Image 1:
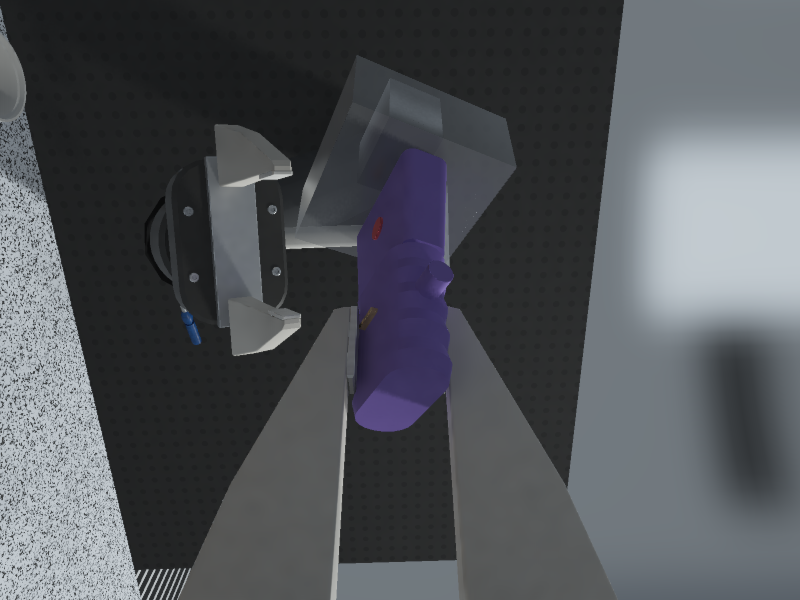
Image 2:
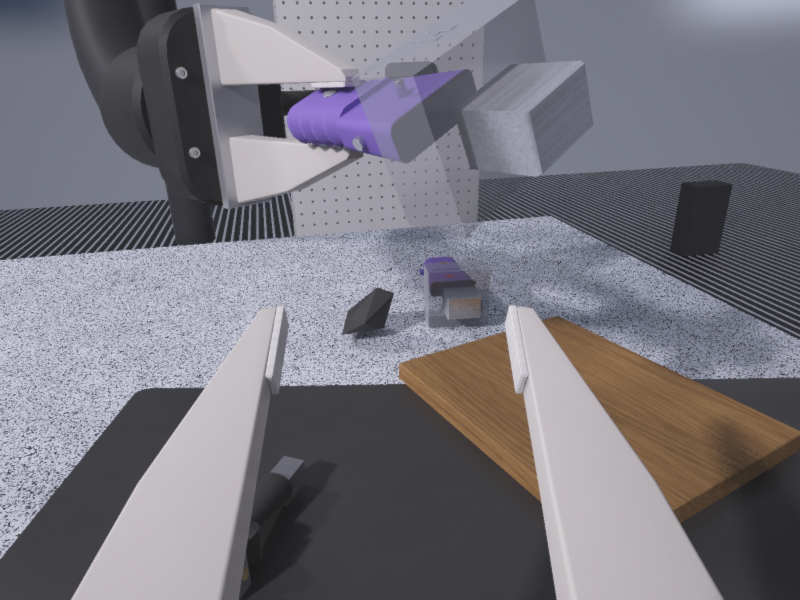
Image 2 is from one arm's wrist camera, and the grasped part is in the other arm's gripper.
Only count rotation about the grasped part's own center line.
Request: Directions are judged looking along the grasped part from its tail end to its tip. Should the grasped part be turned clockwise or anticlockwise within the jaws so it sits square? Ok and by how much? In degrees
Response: 24° anticlockwise
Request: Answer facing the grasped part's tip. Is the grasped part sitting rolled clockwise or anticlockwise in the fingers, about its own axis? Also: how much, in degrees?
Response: 24° anticlockwise
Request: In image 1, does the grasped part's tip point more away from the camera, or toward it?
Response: Away
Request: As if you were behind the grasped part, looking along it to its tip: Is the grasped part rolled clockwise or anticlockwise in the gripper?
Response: Clockwise
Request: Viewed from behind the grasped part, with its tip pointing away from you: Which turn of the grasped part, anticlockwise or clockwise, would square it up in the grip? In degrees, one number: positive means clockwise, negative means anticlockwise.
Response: -24
